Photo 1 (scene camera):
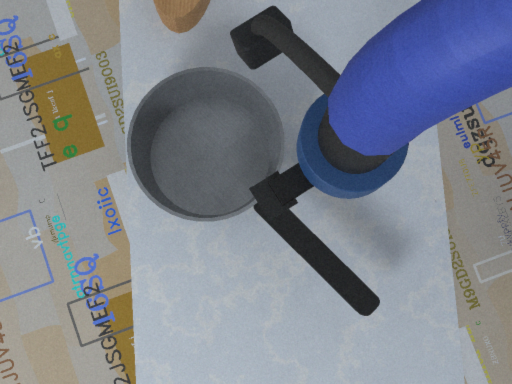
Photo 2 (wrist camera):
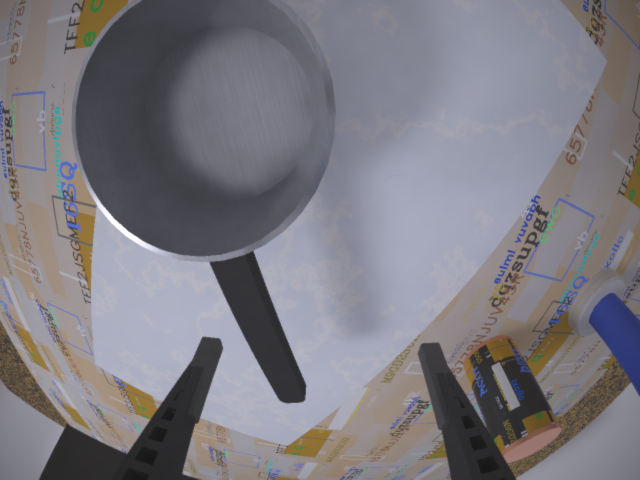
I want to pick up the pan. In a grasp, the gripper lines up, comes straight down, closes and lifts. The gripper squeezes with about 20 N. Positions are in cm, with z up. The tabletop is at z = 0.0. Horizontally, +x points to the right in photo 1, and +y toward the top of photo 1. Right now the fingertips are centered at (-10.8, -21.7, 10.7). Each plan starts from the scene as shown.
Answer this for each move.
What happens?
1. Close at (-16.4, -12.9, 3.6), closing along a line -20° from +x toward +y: A finger hits the pan on the way in.
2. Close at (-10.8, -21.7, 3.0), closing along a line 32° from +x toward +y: A finger hits the pan on the way in.
